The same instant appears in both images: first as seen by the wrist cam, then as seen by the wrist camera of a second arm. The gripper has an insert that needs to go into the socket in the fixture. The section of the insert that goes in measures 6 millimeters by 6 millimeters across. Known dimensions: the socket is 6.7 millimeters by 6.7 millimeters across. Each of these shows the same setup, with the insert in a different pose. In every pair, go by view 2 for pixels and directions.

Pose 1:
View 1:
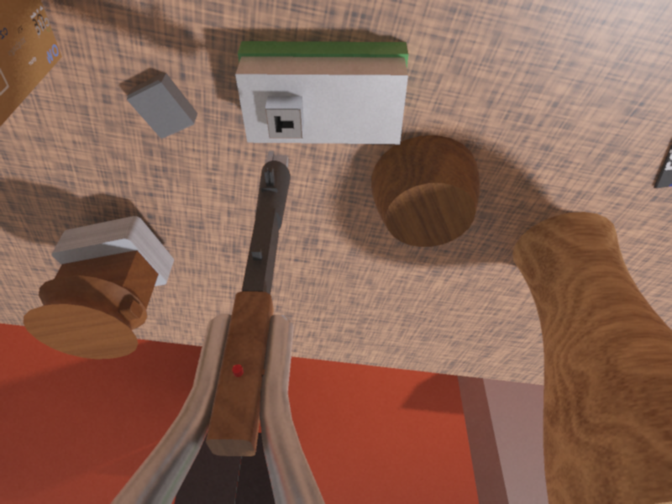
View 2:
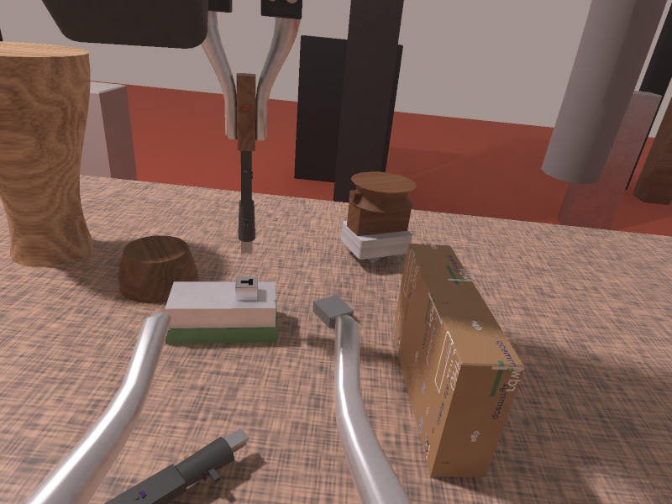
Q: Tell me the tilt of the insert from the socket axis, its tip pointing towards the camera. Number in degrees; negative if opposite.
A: 0
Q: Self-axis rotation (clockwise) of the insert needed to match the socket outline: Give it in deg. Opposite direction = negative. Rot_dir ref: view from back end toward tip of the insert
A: 0
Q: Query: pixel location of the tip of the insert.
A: [246, 251]

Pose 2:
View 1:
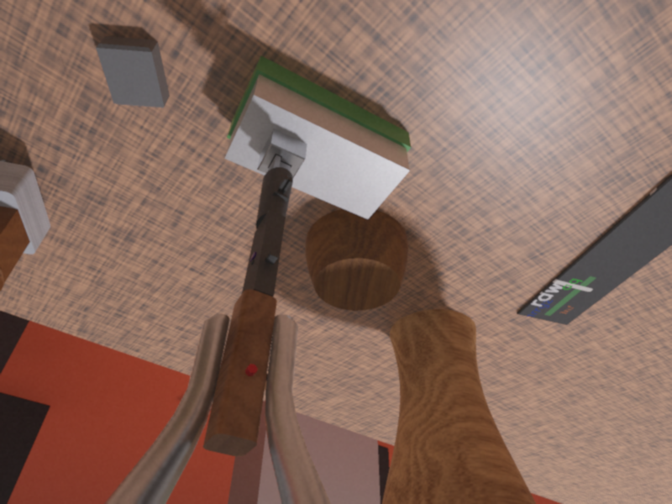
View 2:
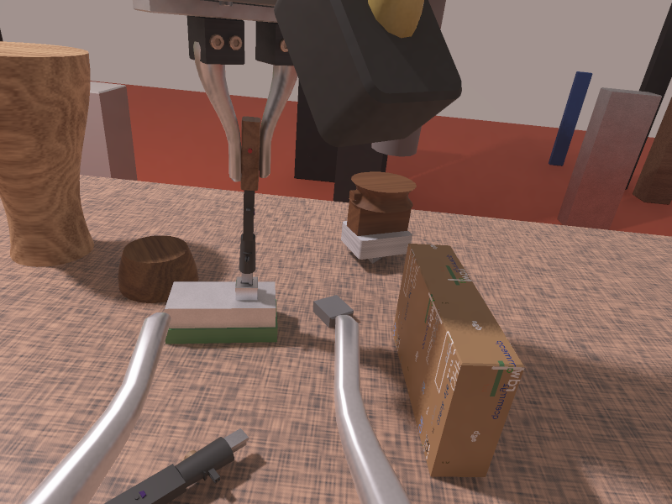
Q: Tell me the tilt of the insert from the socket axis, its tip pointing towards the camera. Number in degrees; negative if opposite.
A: -2
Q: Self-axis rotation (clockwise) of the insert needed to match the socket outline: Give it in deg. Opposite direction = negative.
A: -1
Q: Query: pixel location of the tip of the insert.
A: [247, 281]

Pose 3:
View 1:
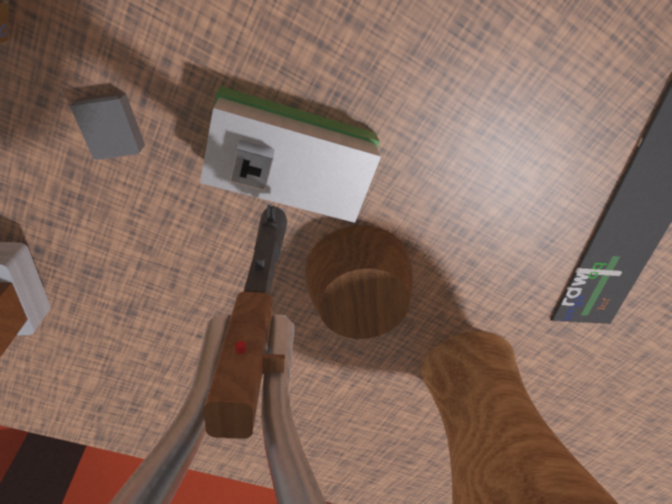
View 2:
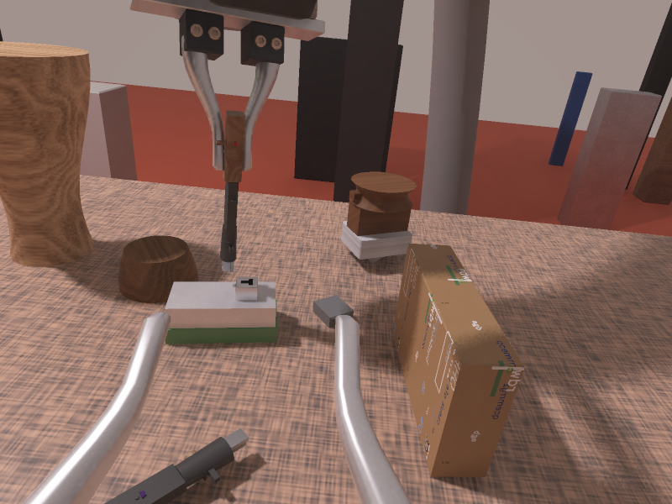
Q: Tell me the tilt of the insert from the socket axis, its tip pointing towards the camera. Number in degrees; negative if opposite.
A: -3
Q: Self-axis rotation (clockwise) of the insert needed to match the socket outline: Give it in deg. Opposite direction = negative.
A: +13
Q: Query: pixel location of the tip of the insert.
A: [227, 269]

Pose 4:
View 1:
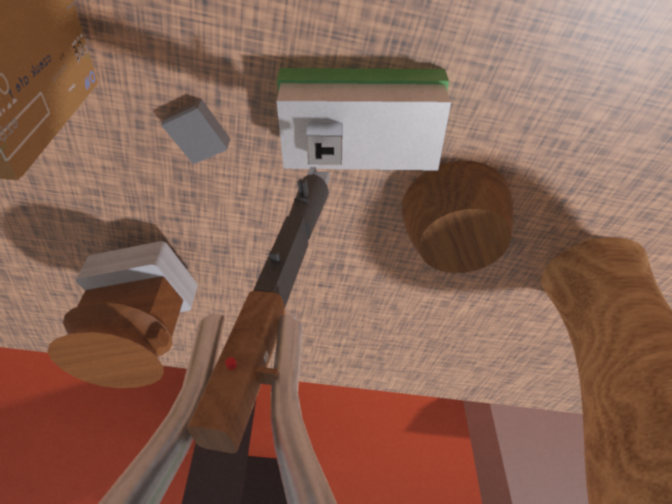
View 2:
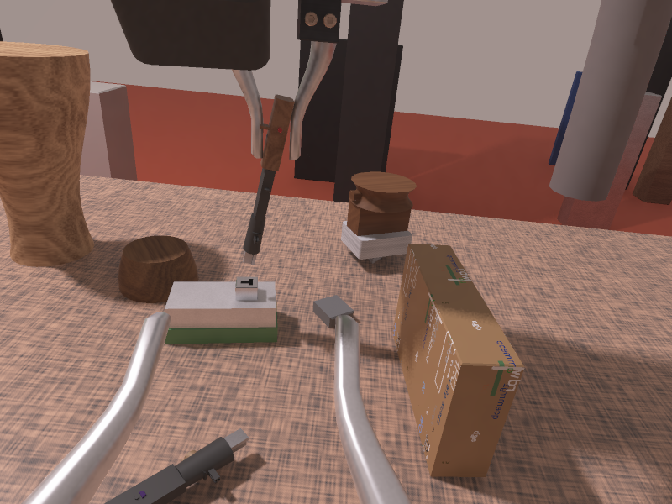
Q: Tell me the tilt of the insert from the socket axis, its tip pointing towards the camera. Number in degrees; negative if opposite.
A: -3
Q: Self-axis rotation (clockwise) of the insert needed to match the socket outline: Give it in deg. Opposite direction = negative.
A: +6
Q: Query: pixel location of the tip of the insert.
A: [248, 262]
